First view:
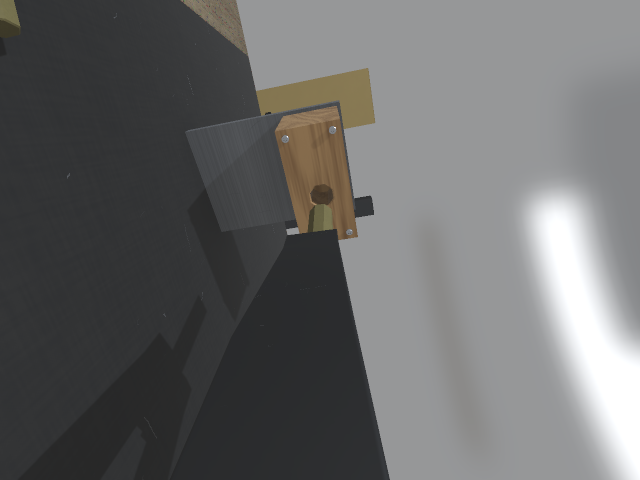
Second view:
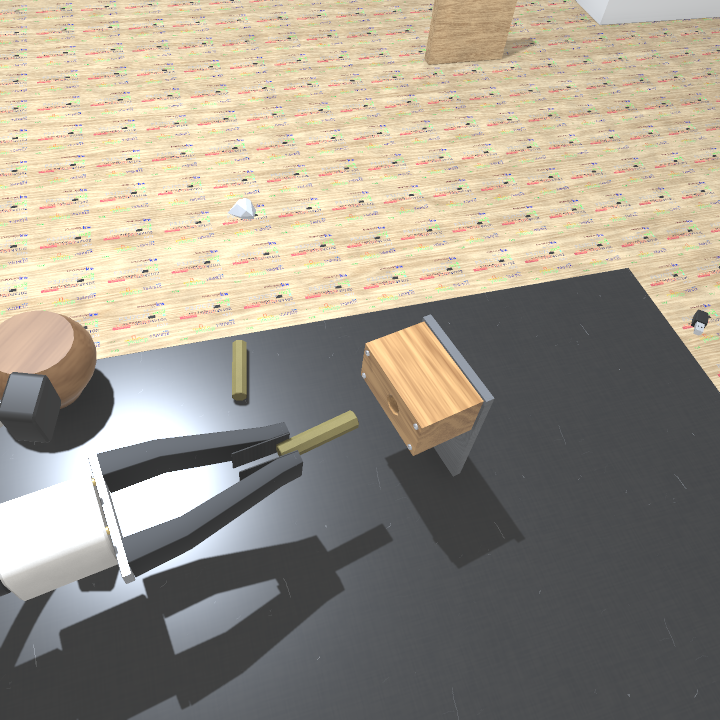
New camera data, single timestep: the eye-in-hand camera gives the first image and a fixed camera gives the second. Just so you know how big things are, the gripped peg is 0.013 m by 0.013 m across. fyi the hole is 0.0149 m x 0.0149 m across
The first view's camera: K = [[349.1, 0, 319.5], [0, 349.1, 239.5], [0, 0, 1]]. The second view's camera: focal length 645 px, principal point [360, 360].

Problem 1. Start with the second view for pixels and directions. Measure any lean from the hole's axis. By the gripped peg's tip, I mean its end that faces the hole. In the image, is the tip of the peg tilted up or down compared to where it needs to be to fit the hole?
up

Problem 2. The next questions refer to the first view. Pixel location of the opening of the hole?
[321, 196]

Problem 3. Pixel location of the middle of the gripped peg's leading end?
[321, 213]

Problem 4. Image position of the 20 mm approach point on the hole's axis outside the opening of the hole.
[321, 208]

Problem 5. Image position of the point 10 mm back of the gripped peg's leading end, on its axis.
[320, 221]

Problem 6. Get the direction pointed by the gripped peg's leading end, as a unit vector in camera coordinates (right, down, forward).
[0.02, -0.52, 0.85]

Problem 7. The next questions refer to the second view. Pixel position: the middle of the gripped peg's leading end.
[354, 418]

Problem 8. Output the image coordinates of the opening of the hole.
[392, 404]

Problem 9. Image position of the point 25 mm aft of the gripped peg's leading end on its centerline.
[324, 432]

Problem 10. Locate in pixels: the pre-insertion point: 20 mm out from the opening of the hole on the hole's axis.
[369, 414]

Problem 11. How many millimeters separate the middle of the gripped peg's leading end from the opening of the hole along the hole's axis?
32 mm

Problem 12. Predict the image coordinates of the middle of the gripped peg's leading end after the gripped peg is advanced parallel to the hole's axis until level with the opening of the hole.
[391, 403]

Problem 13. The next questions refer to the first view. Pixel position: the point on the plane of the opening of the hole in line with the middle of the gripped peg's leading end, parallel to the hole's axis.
[321, 194]

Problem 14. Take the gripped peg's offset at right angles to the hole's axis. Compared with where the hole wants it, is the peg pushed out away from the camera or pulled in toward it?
Pulled in

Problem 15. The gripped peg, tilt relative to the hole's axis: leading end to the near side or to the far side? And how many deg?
Near side, 2°

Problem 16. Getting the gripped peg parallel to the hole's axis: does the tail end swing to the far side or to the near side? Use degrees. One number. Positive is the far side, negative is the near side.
-2
